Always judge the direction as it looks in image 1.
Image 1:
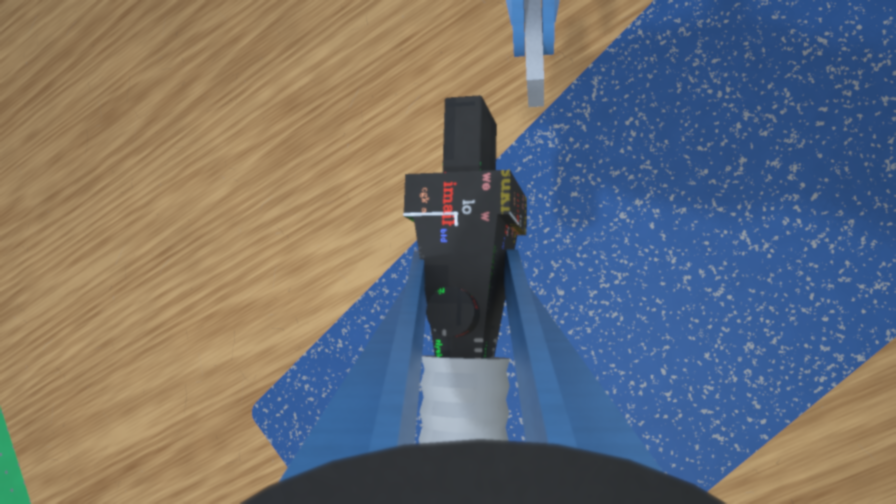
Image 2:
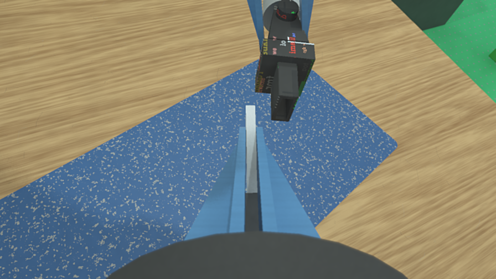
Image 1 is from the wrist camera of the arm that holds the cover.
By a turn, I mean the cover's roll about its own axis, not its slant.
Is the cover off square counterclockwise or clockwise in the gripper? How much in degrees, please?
Counterclockwise, 13.4°
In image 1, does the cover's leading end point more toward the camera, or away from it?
Away
